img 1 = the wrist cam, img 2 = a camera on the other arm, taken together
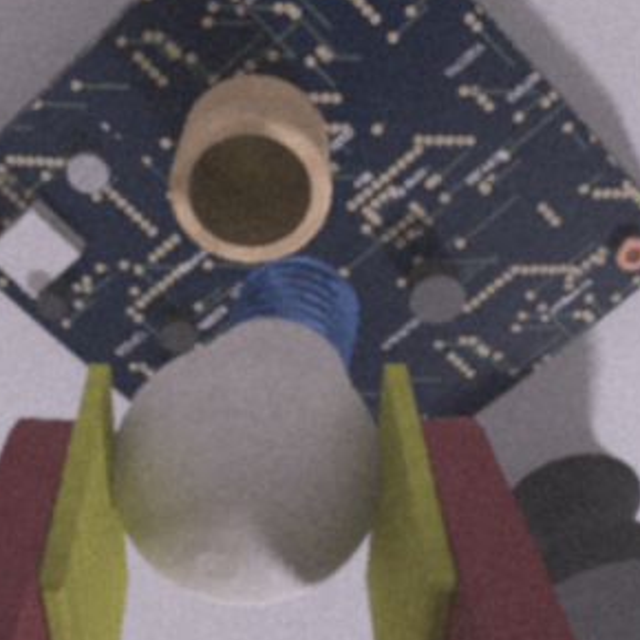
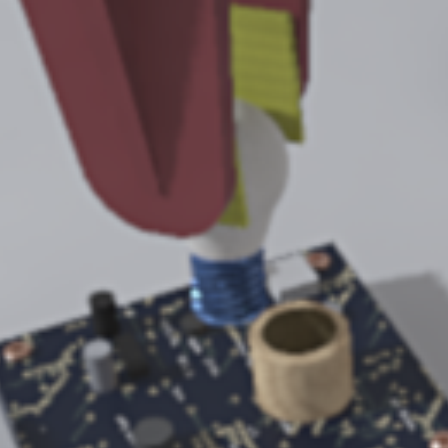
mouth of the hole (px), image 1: (249, 192)
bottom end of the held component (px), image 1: (299, 305)
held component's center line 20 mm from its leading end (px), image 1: (260, 431)
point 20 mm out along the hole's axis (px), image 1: (238, 293)
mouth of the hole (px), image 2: (298, 330)
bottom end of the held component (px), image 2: (230, 308)
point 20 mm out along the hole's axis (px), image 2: (288, 231)
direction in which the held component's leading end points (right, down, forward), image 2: [0.02, 0.84, 0.54]
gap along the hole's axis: 6.5 mm
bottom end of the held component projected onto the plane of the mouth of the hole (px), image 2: (234, 339)
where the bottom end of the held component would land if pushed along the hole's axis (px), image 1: (299, 273)

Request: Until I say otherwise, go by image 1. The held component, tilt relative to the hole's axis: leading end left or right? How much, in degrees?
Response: 9° right

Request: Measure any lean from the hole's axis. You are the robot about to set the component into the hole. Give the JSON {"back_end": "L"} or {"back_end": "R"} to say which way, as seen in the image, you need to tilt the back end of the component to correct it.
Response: {"back_end": "R"}

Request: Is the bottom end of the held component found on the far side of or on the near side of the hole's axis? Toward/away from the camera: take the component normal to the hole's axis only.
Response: far side

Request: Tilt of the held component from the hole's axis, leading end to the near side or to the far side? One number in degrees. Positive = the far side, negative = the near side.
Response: -1

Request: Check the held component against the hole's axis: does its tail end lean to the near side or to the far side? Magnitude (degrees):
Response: 1° to the far side

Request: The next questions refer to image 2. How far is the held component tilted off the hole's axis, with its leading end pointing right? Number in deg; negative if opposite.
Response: -3

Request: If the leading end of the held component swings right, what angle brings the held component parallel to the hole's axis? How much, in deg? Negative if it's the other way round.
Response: 3
